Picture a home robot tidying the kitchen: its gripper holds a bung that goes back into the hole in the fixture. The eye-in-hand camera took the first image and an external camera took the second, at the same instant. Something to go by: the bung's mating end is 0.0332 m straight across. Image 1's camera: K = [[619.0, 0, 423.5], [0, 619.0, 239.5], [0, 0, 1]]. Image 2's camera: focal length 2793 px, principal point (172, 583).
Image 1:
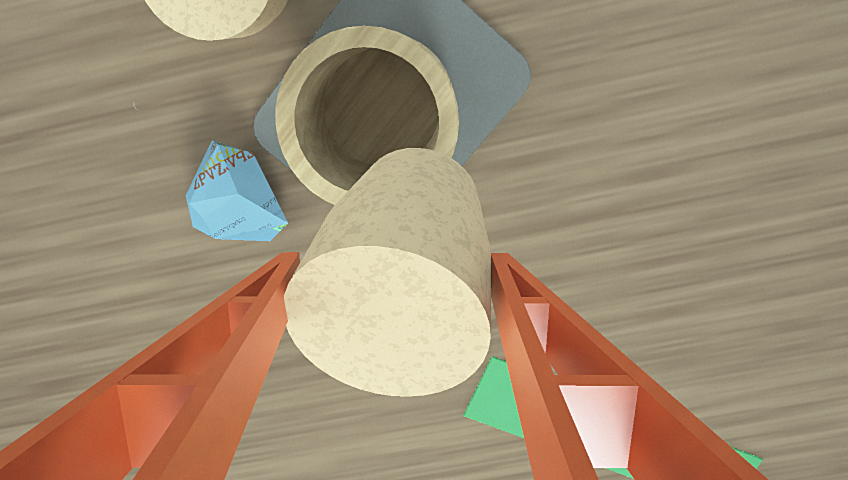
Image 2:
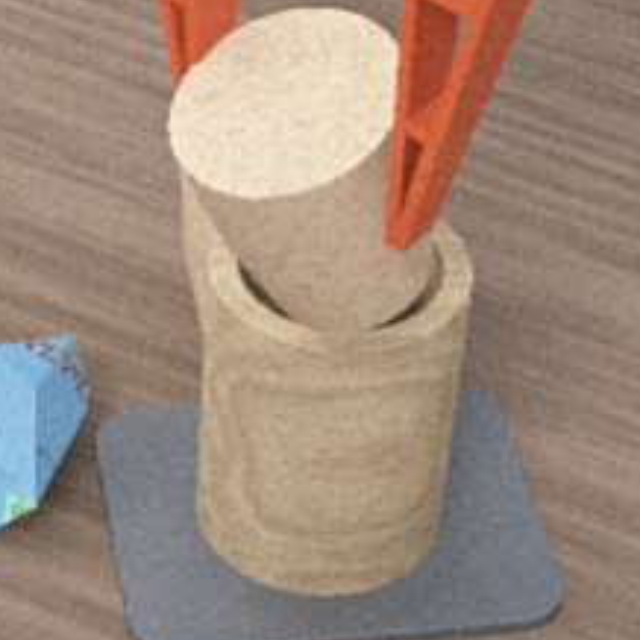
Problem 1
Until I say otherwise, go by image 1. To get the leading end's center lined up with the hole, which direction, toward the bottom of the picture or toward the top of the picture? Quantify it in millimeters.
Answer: Up, 14.7 mm
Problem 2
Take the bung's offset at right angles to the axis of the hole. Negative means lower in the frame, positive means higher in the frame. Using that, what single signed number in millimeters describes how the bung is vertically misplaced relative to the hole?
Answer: -14.7 mm
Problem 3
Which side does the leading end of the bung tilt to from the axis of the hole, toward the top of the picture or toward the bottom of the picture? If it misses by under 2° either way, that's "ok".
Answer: Up
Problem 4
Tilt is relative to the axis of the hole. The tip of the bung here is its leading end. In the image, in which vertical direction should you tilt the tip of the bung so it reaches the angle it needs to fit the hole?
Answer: Down
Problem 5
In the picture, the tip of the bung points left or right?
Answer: right
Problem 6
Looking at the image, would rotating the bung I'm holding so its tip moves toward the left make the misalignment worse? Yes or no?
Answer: No
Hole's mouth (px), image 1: (366, 123)
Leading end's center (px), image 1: (419, 199)
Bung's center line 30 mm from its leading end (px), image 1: (394, 293)
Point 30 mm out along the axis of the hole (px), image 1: (348, 140)
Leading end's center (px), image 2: (353, 267)
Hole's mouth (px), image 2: (340, 263)
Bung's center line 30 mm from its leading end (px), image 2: (302, 141)
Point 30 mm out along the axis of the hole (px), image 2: (354, 112)
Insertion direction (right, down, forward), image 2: [-0.03, 0.70, 0.71]
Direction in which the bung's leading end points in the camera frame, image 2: [0.30, 0.52, 0.80]
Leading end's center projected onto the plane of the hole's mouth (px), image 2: (346, 342)
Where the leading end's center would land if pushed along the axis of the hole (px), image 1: (422, 185)
